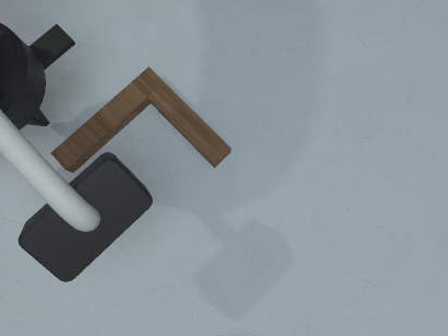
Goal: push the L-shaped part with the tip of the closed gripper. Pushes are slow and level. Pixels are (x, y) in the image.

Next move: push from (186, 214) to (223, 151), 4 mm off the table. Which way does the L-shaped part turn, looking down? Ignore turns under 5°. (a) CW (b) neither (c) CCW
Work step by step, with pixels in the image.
In the image, it goes mostly up.
The center of mass is at (144, 121).
The push's line passes right of the center of mass.
Pushing up, right of the center of mass, turns it counterclockwise.
Answer: c
